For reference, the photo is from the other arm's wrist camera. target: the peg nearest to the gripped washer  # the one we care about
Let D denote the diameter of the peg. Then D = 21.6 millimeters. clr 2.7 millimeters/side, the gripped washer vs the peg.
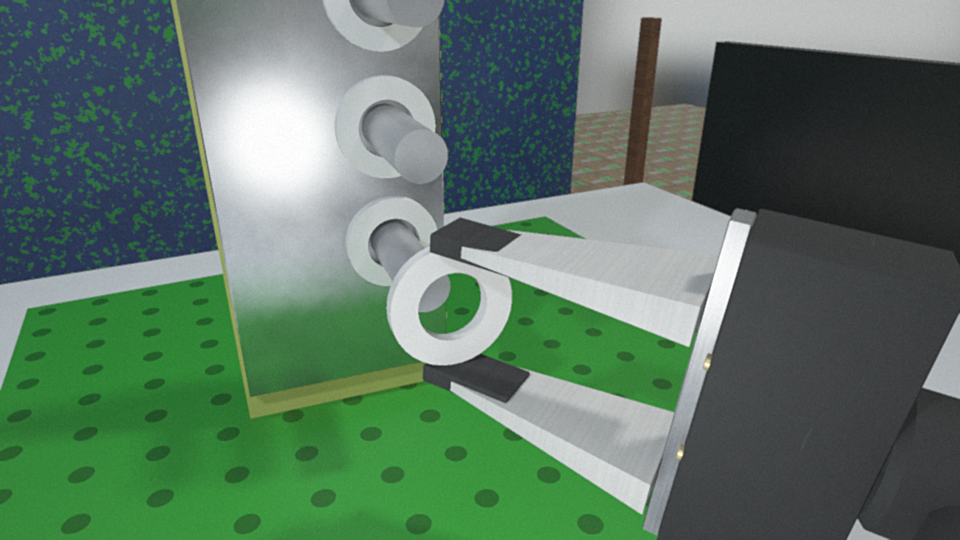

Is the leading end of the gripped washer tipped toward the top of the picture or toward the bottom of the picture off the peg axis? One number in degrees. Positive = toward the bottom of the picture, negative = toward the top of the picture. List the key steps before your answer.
Leading end at [447, 301]
10 mm back along its center line: [456, 311]
If it were straight, that would be at [456, 313]
The difference has a component of 1.7 px toward the top of the picture
At about 2.43 px/mm, that's 1.7 / 2.43 = 0.7 mm
Its rear end leans asin(0.7 / 10) = 4° that way, so its leading end points toward the bottom of the picture
Answer: 4
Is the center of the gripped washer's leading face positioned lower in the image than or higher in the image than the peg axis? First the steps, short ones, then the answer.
Leading end at [447, 301], peg at [426, 289]
Gap along the axis ≈ 33.9 mm
Pushed straight on, it lands at [422, 266]
Its miss has a component of 23.6 px toward the top of the picture
Scale that way ≈ 2.12 px/mm
Offset = 23.6 / 2.12 = 11.1 mm
Answer: Higher
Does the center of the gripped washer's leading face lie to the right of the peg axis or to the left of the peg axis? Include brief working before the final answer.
Leading end at [447, 301], peg at [426, 289]
Gap along the axis ≈ 33.9 mm
Pushed straight on, it lands at [422, 266]
Its miss has a component of 3.7 px left
Scale that way ≈ 2.28 px/mm
Offset = 3.7 / 2.28 = 1.6 mm
Answer: Left
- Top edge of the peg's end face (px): [425, 266]
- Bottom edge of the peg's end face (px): [427, 311]
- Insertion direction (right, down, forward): [-0.36, -0.39, 0.85]
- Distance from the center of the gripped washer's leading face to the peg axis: 11.3 mm
